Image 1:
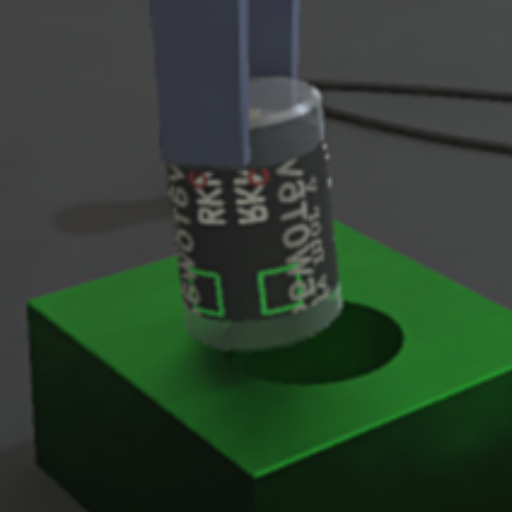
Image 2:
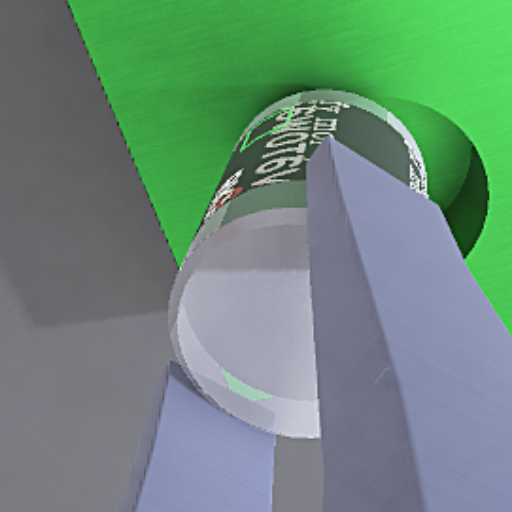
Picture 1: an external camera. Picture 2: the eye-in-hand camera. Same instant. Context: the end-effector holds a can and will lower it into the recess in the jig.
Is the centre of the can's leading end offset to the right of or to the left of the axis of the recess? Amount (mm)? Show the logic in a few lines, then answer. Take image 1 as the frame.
Leading end at (264, 318), recess at (312, 339)
Gap along the axis ≈ 5.6 mm
Pushed straight in, it lands at (265, 335)
Its miss has a component of 47.4 px to the left
Scale that way ≈ 3.39 px/mm
Offset = 47.4 / 3.39 = 14.0 mm
Answer: 14.0 mm left

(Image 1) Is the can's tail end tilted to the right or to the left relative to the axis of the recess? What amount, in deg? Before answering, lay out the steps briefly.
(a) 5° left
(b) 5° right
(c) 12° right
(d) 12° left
Leading end at (264, 318)
30 mm back along its center line: (254, 225)
If it were straight, that would be at (263, 225)
The difference has a component of 9.0 px to the left
At about 3.45 px/mm, that's 9.0 / 3.45 = 2.6 mm
Its tail end leans asin(2.6 / 30) = 5° that way, so its leading end points to the right
Answer: a

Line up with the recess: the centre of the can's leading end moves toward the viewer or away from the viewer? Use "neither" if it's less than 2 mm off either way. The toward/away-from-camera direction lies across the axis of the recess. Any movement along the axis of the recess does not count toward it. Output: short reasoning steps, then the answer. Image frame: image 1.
Image 1: leading end at (264, 318), recess at (312, 339)
Image 2: leading end at (327, 184), recess at (377, 205)
Let g be the gap along the axis, d the offset away from image 1's camera, and s the offset to the right in image 1
s ≈ -14.0 mm
In image 1 it looks 6.7 mm out along the axis: 0.89 g + 0.46 d + 0.01 s = 6.7
In image 2 it looks -6.1 mm out along the axis: 0.44 g - 0.81 d + 0.39 s = -6.1
Solving: g = 5.7 mm, d = 3.9 mm
Answer: toward

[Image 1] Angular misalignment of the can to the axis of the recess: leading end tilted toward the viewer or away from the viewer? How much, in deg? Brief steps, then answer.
Leading end at (264, 318)
30 mm back along its center line: (254, 225)
If it were straight, that would be at (263, 225)
The difference has a component of 1.0 px away from the viewer
At about 1.35 px/mm, that's 1.0 / 1.35 = 0.7 mm
Its tail end leans asin(0.7 / 30) = 1° that way, so its leading end points toward the viewer
Answer: 1° toward
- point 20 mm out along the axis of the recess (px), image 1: (312, 277)
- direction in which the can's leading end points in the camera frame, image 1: [0.07, 0.97, 0.22]
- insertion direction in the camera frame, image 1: [-0.02, 0.97, 0.24]
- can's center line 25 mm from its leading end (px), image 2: (319, 229)
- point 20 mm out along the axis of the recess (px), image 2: (381, 244)
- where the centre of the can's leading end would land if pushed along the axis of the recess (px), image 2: (327, 174)
